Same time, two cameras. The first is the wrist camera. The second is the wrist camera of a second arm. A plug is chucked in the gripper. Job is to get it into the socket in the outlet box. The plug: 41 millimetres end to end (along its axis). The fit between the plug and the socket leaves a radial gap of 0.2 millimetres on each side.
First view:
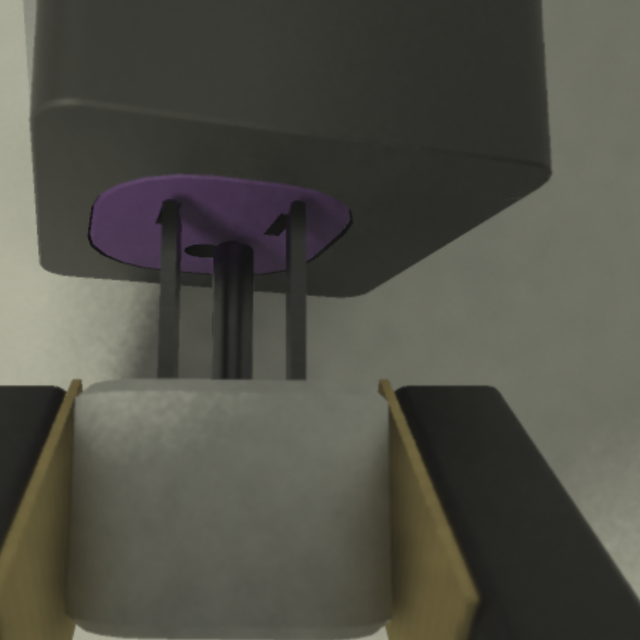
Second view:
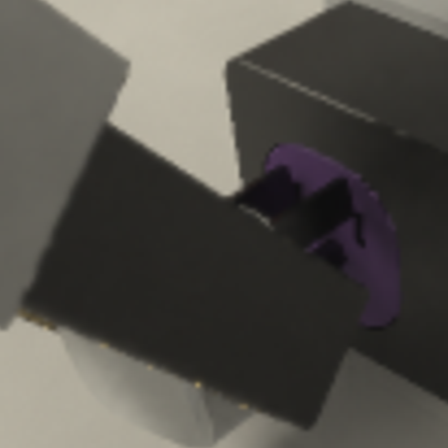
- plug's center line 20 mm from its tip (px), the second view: (233, 281)
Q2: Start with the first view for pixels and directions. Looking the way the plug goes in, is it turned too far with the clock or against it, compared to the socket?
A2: Against it
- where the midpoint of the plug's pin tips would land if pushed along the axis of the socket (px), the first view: (233, 219)
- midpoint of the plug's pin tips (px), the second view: (328, 217)
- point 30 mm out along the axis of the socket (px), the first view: (210, 494)
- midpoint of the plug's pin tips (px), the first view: (233, 228)
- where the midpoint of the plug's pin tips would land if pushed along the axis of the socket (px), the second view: (333, 214)
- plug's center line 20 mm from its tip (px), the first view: (231, 408)
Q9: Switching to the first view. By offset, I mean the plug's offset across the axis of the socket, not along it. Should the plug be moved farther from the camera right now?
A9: Yes
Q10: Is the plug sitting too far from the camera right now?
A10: No
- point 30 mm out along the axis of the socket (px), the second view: (186, 338)
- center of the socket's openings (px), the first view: (214, 235)
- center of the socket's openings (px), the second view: (331, 239)
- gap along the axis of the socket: 1.0 mm
